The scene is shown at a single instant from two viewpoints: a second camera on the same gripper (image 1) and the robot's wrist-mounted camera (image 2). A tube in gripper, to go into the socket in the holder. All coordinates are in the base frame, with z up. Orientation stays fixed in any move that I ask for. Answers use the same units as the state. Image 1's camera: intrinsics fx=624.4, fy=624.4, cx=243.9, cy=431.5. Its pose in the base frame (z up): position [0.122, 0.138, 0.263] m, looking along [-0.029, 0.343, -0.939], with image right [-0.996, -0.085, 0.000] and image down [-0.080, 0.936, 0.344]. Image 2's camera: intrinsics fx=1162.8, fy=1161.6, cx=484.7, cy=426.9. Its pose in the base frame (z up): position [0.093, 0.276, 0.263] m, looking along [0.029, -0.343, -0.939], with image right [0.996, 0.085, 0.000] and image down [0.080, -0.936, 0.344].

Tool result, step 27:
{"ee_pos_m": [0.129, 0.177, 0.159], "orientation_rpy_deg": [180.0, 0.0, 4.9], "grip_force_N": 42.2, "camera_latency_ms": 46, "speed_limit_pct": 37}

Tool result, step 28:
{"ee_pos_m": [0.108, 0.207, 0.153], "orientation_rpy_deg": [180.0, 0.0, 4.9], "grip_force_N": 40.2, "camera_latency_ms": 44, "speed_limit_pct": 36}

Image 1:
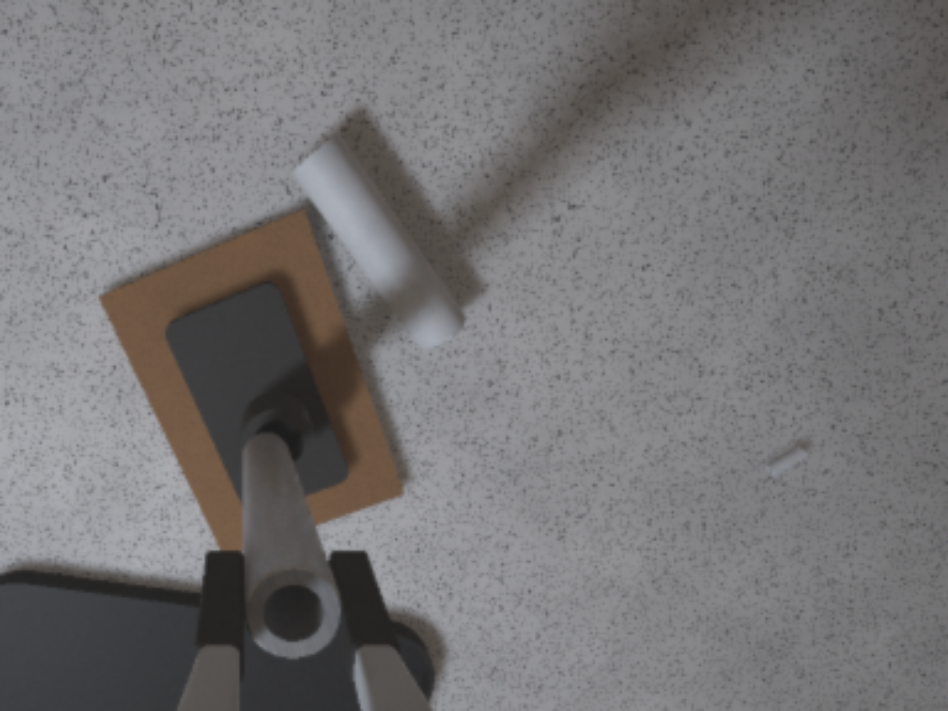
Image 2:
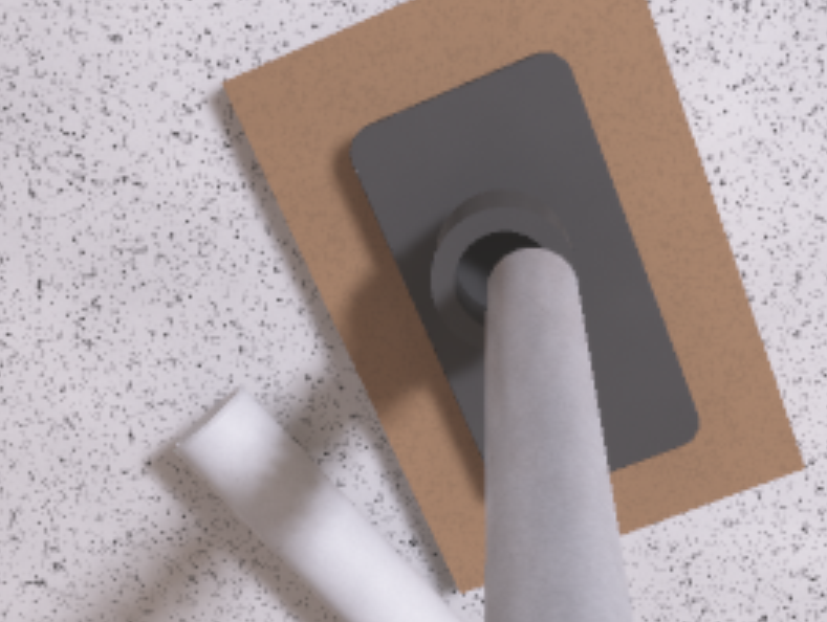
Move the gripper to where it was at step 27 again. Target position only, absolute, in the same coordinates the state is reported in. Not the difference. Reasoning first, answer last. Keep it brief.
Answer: Now at [0.108, 0.207, 0.153]
Move by [0.021, -0.030, 0.006]
x: 0.108 + 0.021 = 0.129
y: 0.207 - 0.030 = 0.177
z: 0.153 + 0.006 = 0.159
Answer: [0.129, 0.177, 0.159]
